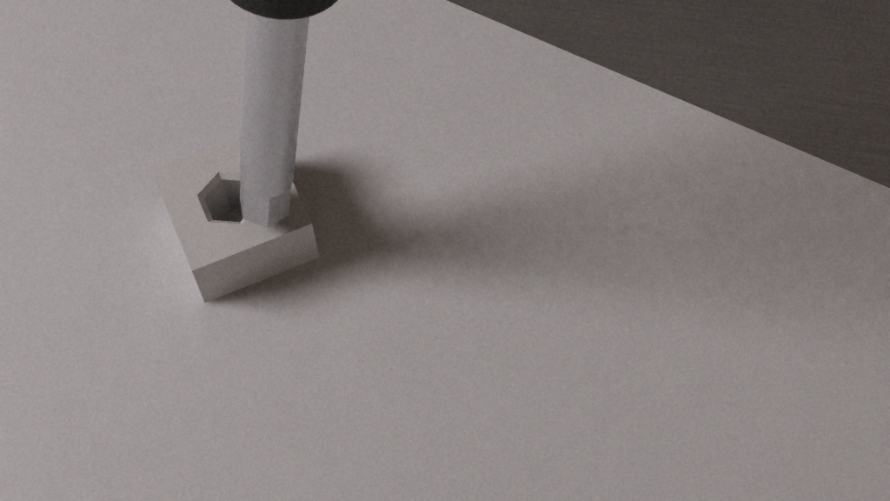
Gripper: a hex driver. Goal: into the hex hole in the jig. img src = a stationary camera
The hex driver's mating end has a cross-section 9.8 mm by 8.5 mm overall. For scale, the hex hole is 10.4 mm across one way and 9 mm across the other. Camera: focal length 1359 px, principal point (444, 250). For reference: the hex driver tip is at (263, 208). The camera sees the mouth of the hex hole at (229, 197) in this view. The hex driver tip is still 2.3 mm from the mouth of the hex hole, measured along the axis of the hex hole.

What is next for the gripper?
Swing the hex driver's rear end 12° left and 3° to the near side, pivoting on its tip. Roll it 13° counterclockwise, as seen from its rear end. Move the hex driver 5.5 mm left and 5.8 mm to the far side. Then push it straight in.

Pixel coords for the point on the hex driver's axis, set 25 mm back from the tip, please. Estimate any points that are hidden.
(270, 122)

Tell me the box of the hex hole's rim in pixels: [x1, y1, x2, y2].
[204, 176, 255, 219]

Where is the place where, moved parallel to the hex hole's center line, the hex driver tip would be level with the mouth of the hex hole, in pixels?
(265, 214)
